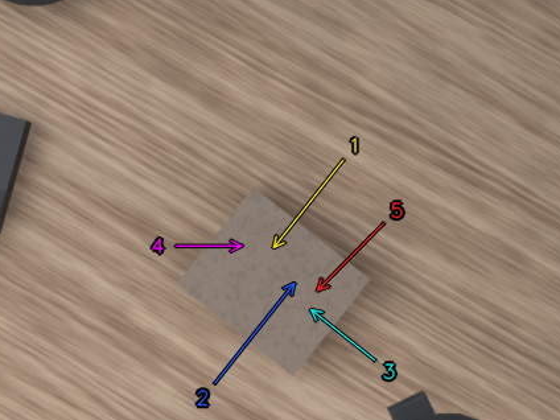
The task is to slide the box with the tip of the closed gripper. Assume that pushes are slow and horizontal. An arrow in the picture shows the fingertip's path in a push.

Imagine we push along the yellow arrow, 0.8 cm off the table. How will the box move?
It slides, and turns counterclockwise by about 10° (seen from above).
